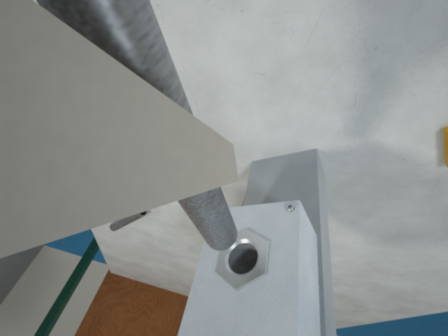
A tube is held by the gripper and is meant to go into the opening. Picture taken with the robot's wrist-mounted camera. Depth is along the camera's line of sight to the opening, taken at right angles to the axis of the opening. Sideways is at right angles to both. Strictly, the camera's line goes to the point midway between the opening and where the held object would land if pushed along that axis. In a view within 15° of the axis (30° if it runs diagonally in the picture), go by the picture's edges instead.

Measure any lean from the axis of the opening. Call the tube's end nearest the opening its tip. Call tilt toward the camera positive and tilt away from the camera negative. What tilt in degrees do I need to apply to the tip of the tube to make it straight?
+18.1°
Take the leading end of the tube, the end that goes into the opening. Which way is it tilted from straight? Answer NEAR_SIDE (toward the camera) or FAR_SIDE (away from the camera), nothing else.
FAR_SIDE
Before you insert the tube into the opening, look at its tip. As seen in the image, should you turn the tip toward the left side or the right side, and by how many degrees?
The right side, 6.5 degrees
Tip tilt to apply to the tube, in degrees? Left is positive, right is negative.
-6.5°
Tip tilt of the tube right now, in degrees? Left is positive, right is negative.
+6.5°
